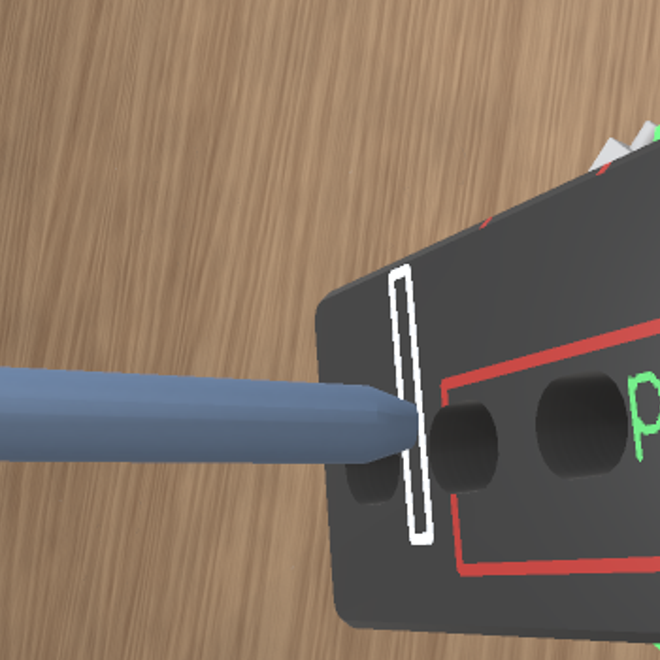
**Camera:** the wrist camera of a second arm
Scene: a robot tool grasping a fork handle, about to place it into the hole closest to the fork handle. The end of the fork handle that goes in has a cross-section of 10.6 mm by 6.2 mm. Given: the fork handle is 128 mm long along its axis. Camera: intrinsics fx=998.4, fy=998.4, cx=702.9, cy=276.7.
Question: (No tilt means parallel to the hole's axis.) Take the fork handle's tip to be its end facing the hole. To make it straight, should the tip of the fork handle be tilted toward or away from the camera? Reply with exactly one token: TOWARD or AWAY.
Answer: AWAY
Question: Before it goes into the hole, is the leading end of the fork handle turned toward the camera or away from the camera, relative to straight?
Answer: toward
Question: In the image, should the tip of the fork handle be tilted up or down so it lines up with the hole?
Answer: up
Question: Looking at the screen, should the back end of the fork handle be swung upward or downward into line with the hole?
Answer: downward
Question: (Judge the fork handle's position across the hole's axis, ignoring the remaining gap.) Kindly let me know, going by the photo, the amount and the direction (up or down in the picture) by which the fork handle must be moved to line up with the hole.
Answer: Down, 1 mm
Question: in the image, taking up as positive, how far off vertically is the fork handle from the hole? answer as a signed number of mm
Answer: +1 mm
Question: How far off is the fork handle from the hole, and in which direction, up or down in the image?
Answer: 1 mm up
